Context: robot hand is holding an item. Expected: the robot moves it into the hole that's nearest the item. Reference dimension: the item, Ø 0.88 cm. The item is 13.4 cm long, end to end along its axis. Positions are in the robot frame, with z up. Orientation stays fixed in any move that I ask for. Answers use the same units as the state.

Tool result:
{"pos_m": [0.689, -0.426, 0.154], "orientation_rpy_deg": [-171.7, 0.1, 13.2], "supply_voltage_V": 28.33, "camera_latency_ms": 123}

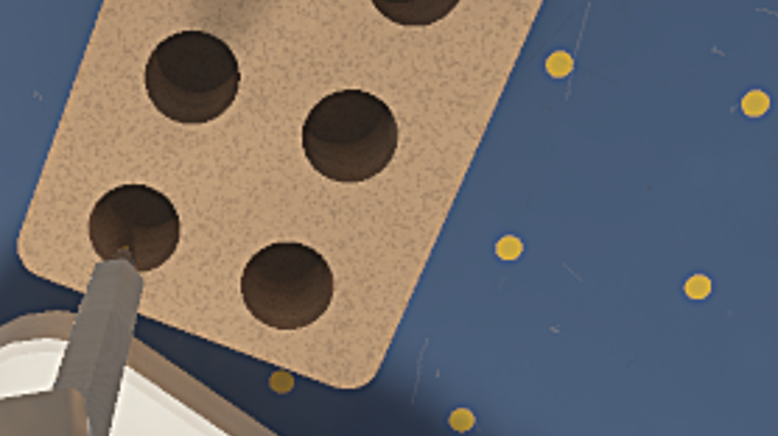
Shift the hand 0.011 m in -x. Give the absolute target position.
[0.678, -0.426, 0.154]
